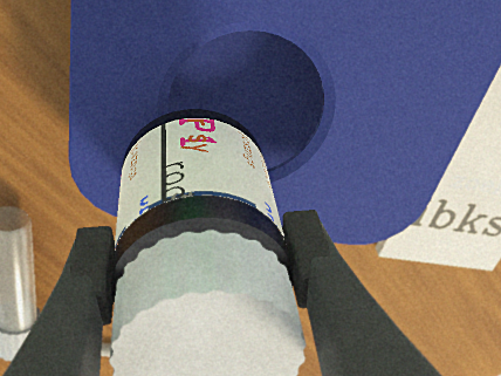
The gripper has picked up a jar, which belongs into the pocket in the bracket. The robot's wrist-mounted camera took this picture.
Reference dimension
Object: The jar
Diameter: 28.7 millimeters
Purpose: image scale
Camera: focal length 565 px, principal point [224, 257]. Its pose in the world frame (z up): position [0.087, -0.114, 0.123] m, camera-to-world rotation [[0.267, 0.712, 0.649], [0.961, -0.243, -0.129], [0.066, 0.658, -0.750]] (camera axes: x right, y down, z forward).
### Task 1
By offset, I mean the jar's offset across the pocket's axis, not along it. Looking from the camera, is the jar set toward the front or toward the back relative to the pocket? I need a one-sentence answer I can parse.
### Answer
It is set toward the back.

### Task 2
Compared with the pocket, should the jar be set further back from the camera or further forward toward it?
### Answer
Further forward

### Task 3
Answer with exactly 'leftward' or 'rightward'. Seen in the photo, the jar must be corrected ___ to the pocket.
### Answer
rightward

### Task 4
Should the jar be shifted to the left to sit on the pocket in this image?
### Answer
No

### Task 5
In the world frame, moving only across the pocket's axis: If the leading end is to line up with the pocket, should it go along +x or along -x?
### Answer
-x

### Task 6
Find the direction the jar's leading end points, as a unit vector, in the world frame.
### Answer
[-0.01, -0.02, -1.00]

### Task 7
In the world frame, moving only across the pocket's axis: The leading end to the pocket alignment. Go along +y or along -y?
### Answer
+y

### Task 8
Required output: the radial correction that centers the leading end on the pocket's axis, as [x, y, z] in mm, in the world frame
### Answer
[-6.9, 13.4, 0.0]

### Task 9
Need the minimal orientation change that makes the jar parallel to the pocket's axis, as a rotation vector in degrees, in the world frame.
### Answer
[1, 0, 0]

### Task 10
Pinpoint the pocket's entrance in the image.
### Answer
[246, 113]

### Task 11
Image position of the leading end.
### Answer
[193, 169]

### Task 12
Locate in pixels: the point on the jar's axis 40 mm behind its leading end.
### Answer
[205, 312]

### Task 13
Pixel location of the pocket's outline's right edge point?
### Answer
[325, 103]

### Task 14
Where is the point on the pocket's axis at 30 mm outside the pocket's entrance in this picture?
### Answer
[264, 201]

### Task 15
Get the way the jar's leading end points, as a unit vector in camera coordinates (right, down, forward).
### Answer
[-0.08, -0.66, 0.75]

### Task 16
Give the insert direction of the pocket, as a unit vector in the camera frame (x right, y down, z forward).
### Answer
[-0.07, -0.66, 0.75]

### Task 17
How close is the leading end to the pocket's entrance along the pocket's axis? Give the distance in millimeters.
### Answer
3.7 mm

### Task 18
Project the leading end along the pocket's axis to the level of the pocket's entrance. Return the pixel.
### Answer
[193, 159]
